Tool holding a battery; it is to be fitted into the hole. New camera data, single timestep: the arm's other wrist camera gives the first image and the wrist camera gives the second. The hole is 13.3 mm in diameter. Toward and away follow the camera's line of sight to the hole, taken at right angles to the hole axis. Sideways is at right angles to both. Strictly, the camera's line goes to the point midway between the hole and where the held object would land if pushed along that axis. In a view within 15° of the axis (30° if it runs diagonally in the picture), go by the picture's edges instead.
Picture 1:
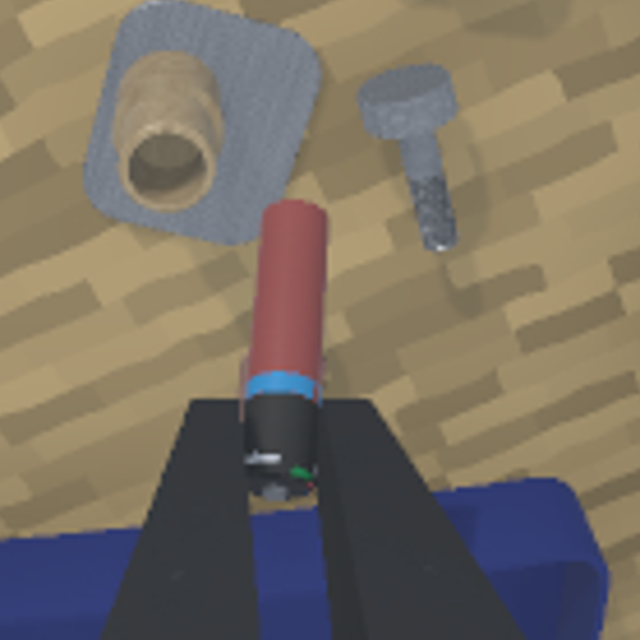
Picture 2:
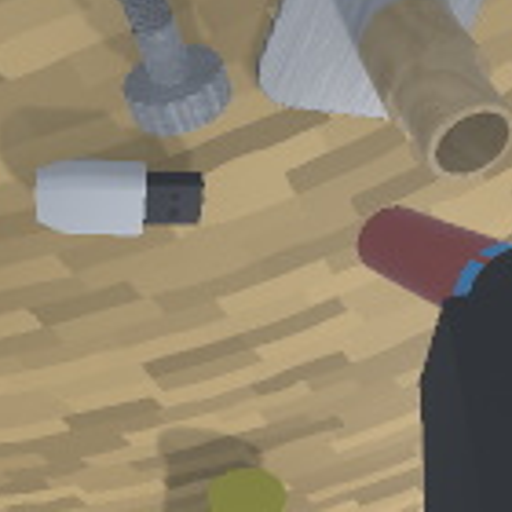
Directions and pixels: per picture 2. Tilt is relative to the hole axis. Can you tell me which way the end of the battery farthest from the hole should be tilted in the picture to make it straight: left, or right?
Left
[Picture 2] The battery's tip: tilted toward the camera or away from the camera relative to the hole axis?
away
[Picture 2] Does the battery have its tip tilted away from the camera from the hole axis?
yes
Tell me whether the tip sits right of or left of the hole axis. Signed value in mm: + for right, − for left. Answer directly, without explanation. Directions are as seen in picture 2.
-17.7
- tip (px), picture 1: (295, 217)
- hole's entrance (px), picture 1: (167, 169)
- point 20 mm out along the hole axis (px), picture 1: (165, 220)
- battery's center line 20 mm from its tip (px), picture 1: (287, 331)
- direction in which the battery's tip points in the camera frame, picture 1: [0.10, -0.88, 0.46]
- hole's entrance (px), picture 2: (473, 143)
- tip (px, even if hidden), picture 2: (390, 239)
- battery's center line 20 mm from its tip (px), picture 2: (457, 269)
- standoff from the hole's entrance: 19.2 mm
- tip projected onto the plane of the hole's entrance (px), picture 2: (357, 161)
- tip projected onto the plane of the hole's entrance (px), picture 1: (284, 168)
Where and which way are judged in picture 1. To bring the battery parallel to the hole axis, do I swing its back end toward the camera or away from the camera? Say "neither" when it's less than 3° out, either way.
toward
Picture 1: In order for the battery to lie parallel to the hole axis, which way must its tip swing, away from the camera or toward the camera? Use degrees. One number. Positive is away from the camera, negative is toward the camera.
30
